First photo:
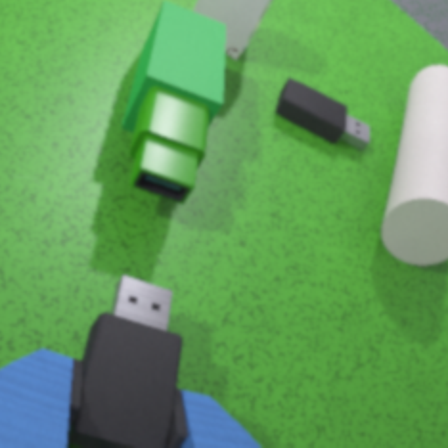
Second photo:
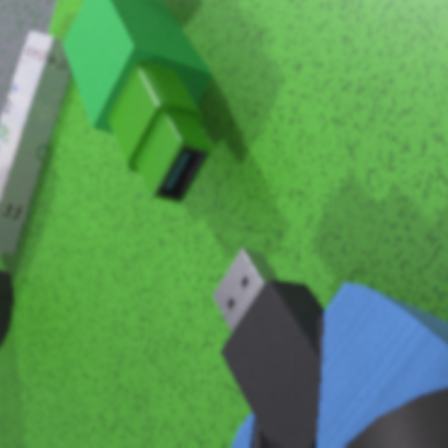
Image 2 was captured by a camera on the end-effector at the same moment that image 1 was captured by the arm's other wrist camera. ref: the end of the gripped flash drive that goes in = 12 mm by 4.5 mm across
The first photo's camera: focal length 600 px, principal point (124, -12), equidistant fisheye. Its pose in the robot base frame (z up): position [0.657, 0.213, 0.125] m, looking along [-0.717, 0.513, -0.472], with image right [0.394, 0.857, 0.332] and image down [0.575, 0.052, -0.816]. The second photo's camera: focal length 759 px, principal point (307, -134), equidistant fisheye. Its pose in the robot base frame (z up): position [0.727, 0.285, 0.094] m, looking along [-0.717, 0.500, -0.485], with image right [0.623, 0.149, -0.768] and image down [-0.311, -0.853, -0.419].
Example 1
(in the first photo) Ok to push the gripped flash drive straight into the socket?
Yes. It's lined up and straight, so push it straight in.
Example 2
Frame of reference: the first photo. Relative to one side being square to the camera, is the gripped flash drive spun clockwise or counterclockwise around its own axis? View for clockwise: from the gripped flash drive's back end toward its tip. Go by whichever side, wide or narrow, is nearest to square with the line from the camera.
clockwise
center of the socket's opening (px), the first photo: (161, 187)
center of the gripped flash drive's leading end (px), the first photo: (144, 287)
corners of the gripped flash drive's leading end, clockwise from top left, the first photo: (122, 274), (173, 290), (165, 300), (116, 284)
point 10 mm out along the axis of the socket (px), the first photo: (157, 215)
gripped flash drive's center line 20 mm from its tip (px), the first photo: (130, 363)
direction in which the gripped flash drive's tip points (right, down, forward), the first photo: [0.16, -0.44, 0.88]
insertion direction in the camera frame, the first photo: [0.16, -0.44, 0.88]
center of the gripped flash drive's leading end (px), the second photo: (236, 273)
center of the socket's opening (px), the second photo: (181, 174)
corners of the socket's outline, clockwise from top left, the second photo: (184, 148), (204, 154), (179, 198), (159, 194)
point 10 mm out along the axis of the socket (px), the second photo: (196, 201)
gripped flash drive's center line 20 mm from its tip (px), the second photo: (281, 350)
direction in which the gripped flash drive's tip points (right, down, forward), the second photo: [-0.43, -0.23, 0.87]
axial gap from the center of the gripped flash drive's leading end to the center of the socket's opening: 3.27 cm
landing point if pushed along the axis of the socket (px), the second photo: (181, 174)
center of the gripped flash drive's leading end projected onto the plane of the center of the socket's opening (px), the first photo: (161, 187)
